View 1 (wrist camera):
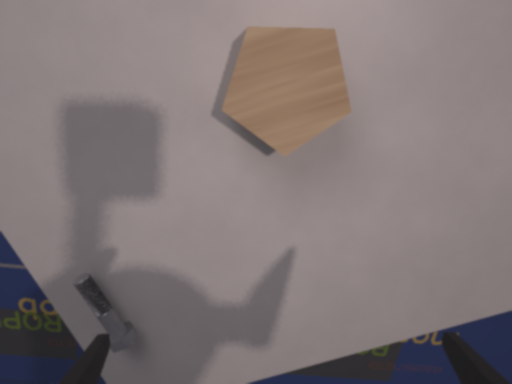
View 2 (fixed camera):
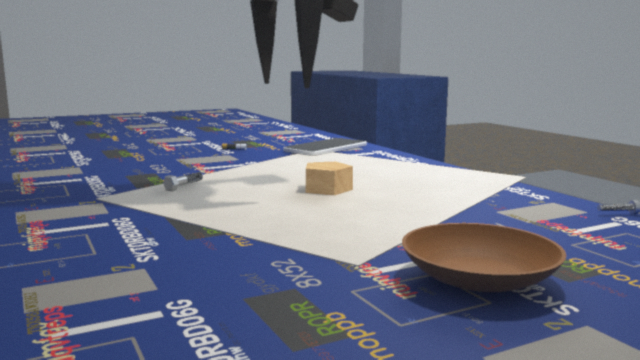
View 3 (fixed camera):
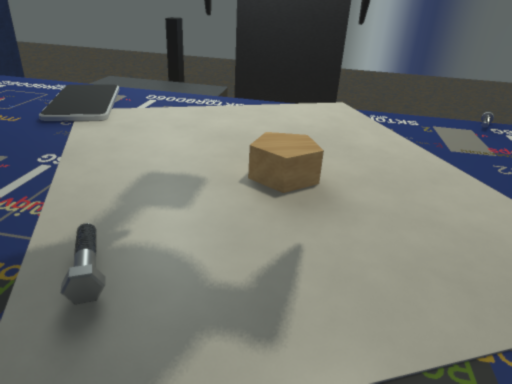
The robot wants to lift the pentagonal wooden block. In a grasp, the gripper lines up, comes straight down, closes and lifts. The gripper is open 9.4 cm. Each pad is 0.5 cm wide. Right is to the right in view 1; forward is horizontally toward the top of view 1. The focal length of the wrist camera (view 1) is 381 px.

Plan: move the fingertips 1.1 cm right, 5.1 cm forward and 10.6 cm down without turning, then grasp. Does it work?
Yes.

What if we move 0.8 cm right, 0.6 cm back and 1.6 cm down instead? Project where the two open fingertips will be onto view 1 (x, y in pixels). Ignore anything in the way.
(153, 315) and (440, 314)

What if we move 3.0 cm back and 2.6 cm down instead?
(144, 350) and (395, 348)

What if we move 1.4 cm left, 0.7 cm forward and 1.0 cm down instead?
(69, 296) and (386, 295)

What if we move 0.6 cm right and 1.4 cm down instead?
(142, 305) and (440, 305)

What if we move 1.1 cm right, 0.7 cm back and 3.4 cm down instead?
(174, 283) and (424, 283)

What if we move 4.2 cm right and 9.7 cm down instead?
(253, 197) and (432, 198)

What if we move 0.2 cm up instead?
(107, 344) and (445, 342)
